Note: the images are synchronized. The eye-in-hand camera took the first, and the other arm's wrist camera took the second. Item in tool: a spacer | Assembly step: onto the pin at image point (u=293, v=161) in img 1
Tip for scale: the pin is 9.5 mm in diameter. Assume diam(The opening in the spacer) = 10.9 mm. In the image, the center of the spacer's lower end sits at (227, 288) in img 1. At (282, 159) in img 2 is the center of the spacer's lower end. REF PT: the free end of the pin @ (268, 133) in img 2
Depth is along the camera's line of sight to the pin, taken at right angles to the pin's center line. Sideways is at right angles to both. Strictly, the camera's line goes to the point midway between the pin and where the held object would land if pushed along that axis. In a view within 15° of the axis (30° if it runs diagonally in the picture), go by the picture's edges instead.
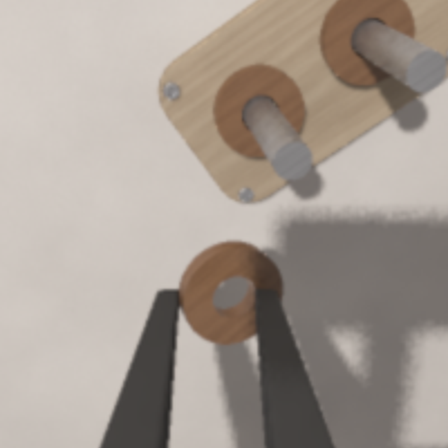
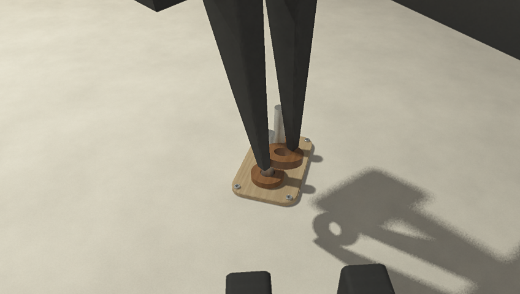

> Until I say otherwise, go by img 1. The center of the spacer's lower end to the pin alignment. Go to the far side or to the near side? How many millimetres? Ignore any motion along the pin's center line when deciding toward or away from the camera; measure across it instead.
22 mm to the near side
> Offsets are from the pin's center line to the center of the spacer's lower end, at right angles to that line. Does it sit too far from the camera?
Yes.
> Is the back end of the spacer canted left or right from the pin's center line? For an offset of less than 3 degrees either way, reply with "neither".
Right
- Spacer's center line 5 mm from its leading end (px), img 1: (234, 297)
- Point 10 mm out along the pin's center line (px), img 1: (304, 178)
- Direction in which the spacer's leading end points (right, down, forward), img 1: [-0.31, -0.36, 0.88]
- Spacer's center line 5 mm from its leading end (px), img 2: (282, 152)
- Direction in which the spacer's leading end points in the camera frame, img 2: [-0.06, 0.89, 0.45]
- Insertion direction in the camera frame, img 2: [-0.01, 0.79, 0.61]
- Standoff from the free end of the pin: 4 mm
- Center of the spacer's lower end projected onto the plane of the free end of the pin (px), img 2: (281, 165)
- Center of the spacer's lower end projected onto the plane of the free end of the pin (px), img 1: (224, 279)
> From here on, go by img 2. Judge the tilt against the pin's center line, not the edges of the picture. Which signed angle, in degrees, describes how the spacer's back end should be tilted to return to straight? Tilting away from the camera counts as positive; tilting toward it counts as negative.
-11°
